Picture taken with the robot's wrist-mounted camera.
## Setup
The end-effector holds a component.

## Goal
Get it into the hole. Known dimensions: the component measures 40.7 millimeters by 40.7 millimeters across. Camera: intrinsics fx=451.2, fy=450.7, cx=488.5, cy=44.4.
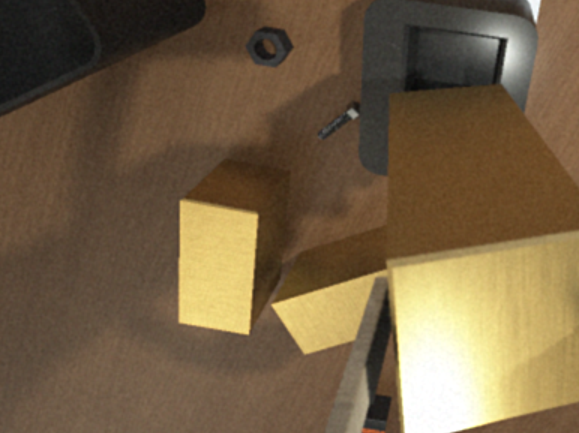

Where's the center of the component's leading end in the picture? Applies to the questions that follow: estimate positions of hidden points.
[448, 139]

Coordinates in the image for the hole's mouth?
[450, 77]

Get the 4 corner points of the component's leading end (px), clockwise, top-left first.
[392, 94], [498, 85], [500, 179], [399, 192]

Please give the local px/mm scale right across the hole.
2.1

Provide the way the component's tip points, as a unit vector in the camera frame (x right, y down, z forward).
[-0.20, -0.23, 0.95]

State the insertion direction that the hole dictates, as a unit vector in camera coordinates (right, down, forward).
[0.02, -0.37, 0.93]

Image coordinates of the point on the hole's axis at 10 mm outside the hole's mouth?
[448, 87]

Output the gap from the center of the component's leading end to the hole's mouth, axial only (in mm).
46.5 mm

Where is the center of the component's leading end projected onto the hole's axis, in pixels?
[438, 132]

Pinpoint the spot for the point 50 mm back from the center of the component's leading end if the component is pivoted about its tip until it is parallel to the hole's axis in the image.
[429, 243]

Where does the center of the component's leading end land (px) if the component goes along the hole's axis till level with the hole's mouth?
[459, 83]

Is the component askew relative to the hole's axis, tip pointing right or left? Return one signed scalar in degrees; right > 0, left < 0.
-11

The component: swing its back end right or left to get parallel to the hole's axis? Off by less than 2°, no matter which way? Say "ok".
Left

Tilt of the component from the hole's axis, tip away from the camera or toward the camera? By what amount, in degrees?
Away, 11°

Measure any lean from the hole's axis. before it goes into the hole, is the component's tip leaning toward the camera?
no

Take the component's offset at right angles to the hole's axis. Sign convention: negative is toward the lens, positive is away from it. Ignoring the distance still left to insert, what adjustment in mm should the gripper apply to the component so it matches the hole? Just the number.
-2.1

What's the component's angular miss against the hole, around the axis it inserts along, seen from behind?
8 degrees counterclockwise

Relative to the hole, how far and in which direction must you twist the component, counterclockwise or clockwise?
Twist it 8° clockwise.

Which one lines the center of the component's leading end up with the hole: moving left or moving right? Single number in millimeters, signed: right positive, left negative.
-4.5

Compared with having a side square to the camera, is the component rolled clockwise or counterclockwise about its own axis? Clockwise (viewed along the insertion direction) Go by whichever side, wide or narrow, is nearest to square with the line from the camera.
Clockwise

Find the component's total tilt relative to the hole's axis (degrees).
16°

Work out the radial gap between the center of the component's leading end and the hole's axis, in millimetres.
4.9 mm
